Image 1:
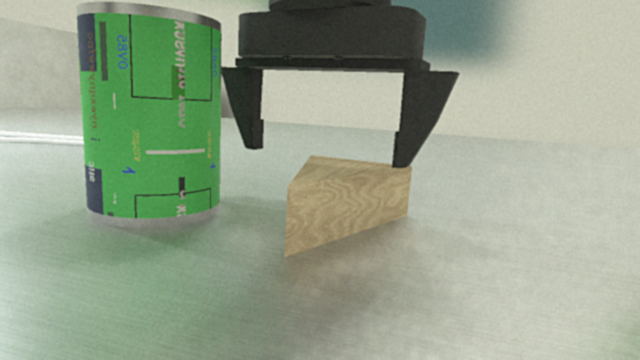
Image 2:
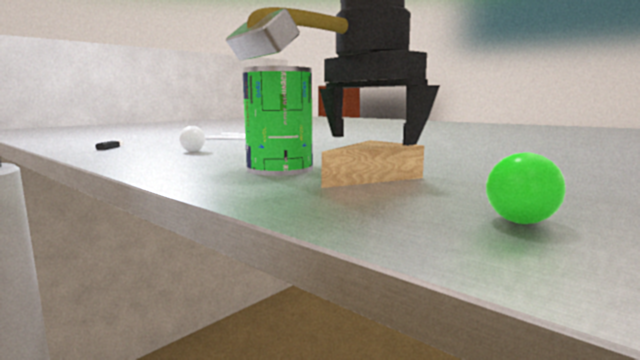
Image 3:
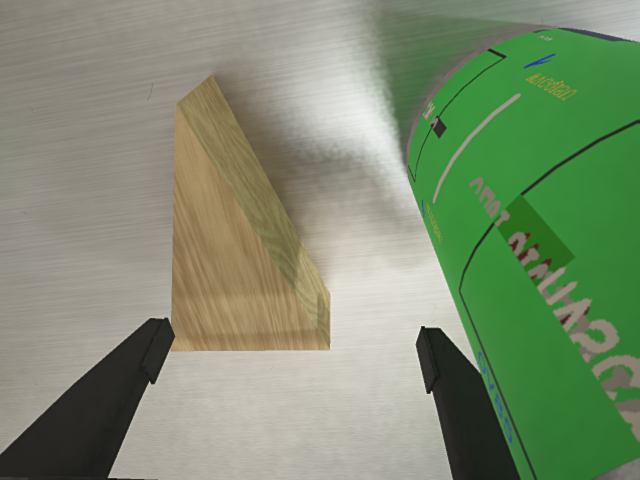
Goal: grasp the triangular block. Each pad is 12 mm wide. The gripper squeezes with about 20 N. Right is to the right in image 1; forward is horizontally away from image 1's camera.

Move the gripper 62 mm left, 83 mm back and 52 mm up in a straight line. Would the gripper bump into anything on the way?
Yes
